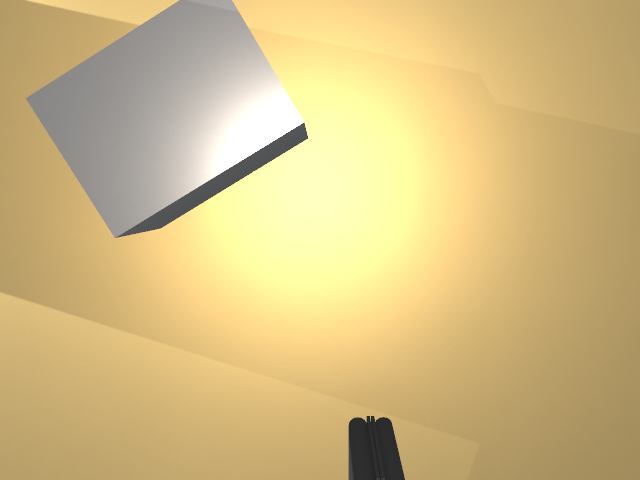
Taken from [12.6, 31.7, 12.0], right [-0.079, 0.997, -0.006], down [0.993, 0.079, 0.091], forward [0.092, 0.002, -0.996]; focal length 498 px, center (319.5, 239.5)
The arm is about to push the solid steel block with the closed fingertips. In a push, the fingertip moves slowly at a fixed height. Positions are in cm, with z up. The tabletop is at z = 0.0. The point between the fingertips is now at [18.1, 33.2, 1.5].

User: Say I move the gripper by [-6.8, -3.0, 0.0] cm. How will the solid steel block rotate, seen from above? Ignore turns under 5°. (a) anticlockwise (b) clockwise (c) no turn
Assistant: a
